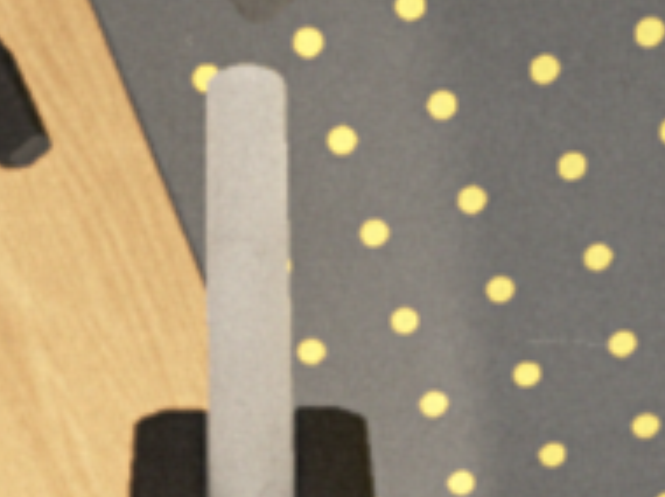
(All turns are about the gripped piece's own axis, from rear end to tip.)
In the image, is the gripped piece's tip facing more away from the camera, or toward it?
away
